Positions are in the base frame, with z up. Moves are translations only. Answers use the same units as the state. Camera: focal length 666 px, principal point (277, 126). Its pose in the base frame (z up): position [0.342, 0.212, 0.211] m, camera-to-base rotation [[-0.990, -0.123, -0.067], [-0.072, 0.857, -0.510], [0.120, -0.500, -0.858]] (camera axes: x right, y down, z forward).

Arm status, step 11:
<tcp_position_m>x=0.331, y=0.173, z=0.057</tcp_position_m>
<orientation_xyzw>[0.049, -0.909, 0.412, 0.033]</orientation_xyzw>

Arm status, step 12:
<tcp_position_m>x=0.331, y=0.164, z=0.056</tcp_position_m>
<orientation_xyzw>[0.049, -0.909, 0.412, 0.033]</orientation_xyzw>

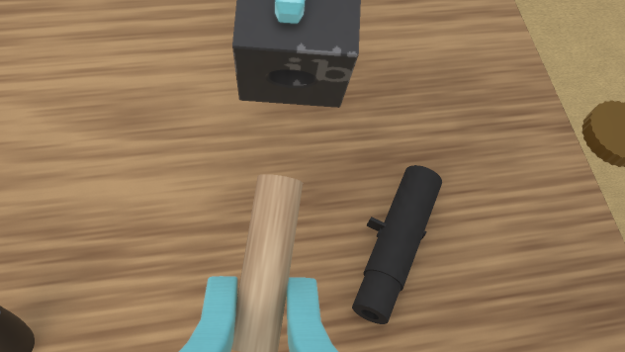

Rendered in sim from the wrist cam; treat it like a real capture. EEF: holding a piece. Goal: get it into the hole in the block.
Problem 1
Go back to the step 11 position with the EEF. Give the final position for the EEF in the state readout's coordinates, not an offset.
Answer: x=0.331, y=0.173, z=0.057
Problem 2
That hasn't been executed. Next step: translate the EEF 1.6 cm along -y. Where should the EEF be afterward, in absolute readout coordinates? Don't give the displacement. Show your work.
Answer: Now at x=0.331, y=0.164, z=0.056
Move by x=0.000, y=-0.016, z=0.000
x: 0.331 + 0.000 = 0.331
y: 0.164 - 0.016 = 0.148
z: 0.056 + 0.000 = 0.056
So: x=0.331, y=0.148, z=0.056
